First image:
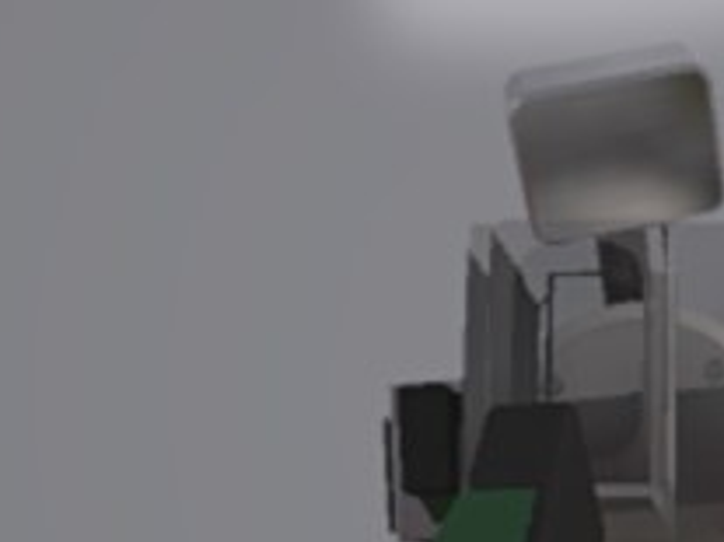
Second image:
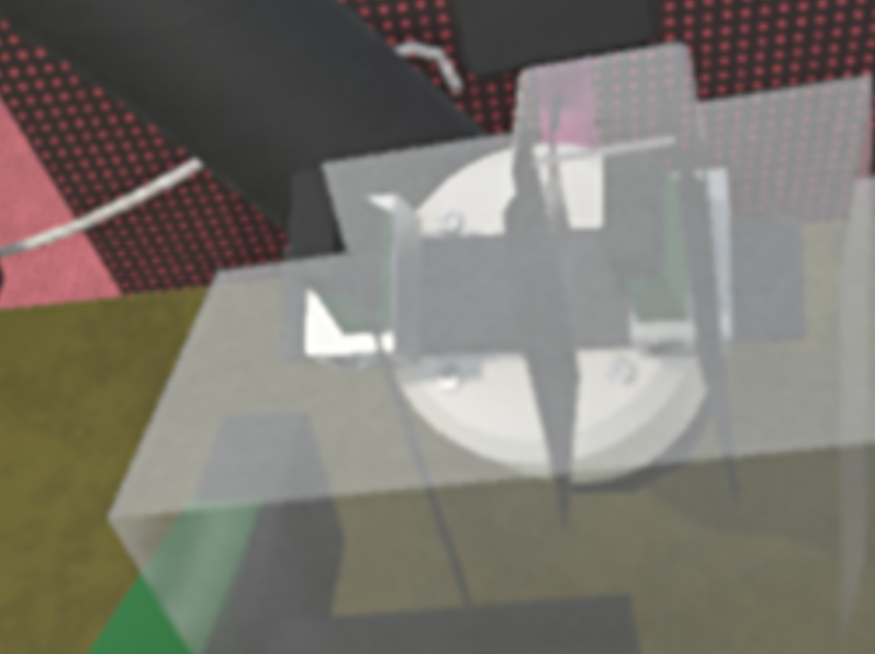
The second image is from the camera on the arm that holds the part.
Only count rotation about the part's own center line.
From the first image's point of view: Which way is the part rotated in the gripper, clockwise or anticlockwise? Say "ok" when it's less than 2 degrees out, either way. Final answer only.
clockwise
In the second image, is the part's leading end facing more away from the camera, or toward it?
away
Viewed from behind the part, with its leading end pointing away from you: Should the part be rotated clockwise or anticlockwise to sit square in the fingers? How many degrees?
6 degrees clockwise
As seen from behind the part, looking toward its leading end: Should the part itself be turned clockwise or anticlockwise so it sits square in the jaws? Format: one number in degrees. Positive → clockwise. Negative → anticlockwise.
6
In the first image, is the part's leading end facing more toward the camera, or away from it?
toward
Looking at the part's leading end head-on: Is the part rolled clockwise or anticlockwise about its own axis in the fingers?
clockwise
